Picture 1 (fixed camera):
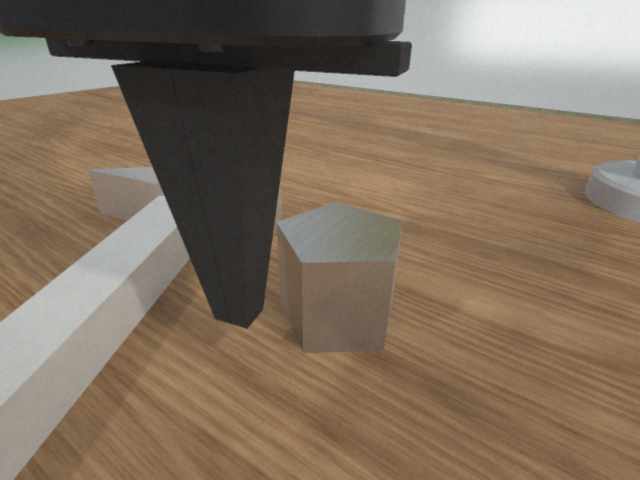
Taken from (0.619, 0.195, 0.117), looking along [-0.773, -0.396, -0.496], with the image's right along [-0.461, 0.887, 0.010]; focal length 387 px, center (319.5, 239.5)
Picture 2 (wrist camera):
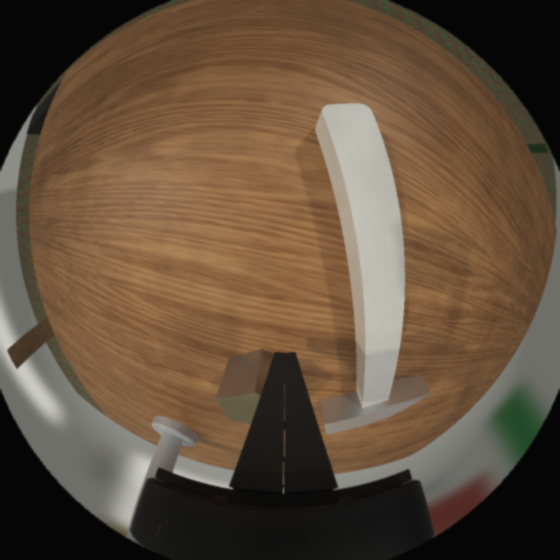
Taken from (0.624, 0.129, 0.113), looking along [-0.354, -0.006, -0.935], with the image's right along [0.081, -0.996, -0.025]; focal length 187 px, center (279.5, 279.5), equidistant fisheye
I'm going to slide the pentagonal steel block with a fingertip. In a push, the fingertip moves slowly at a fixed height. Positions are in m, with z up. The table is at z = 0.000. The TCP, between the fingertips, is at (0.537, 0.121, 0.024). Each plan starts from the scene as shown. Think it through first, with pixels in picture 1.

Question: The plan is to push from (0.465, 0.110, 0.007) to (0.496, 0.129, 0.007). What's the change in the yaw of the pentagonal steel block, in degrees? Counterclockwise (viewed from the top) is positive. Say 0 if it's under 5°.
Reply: Center of mass: (340, 275)
Path: (310, 255) to (313, 296)
Looking along the push, its line passes 0.012 m right of the center of mass.
Pushing on the right turns it counterclockwise.
Answer: 23

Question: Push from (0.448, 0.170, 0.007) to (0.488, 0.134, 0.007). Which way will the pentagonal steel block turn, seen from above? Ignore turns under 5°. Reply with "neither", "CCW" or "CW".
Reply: Center of mass: (340, 275)
Path: (429, 270) to (331, 292)
Looking along the push, its line passes 0.008 m right of the center of mass.
Pushing on the right turns it counterclockwise.
Answer: CCW

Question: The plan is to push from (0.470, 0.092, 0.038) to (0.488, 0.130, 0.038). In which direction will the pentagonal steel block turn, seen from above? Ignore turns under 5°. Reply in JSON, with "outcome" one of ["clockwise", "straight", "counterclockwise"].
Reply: Center of mass: (340, 275)
Path: (273, 200) to (323, 232)
The line of the push goes through the center of mass.
That leaves almost no lever to turn it.
Answer: {"outcome": "straight"}

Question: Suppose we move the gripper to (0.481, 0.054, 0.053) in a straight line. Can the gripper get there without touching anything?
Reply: Path of the gripper's tip: (239, 317) to (197, 164)
Height above the table: 0.024 m to 0.053 m
Nothing is in the way.
Answer: Yes.
